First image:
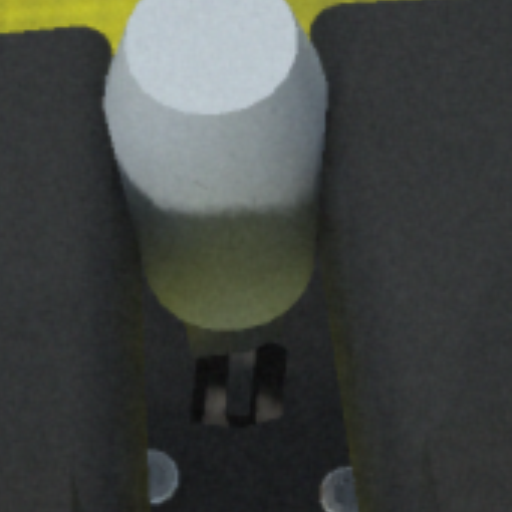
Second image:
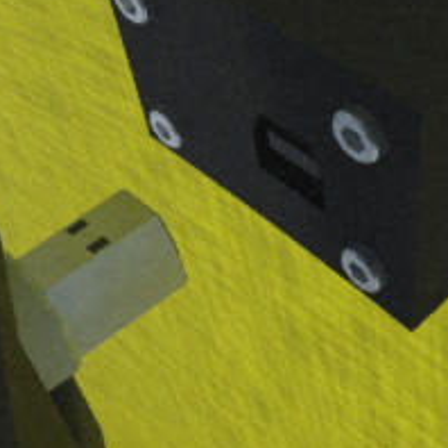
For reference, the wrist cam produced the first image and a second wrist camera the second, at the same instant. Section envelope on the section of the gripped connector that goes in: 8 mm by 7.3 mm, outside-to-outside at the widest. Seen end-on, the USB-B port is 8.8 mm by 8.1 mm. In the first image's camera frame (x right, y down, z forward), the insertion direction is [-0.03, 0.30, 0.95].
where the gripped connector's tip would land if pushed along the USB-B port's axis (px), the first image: (243,346)
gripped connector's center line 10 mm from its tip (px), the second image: (60,294)
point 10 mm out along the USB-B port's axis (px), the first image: (232,353)
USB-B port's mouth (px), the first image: (239,378)

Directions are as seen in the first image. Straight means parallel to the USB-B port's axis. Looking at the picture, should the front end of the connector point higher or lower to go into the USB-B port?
higher

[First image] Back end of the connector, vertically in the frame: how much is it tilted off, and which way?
4°, up
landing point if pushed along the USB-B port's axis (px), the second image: (264,143)
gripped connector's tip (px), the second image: (153,231)
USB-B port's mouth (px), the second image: (287,159)

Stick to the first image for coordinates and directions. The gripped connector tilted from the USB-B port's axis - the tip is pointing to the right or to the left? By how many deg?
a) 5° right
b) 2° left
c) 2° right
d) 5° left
b

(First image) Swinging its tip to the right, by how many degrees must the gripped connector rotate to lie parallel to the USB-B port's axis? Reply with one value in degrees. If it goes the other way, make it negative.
2
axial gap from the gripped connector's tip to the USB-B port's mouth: 13.7 mm
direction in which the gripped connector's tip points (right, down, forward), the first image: [-0.05, 0.36, 0.93]
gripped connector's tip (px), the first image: (234,306)

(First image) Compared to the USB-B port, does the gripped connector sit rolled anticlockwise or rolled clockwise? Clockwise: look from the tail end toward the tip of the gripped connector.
anticlockwise

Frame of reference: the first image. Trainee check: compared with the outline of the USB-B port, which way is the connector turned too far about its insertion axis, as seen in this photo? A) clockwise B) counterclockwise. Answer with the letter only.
B

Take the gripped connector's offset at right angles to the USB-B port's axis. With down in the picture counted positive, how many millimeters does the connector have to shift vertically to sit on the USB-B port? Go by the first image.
3.0 mm

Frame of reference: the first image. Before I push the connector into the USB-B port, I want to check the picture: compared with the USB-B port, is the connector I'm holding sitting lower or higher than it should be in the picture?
higher
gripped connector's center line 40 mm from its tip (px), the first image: (212,54)
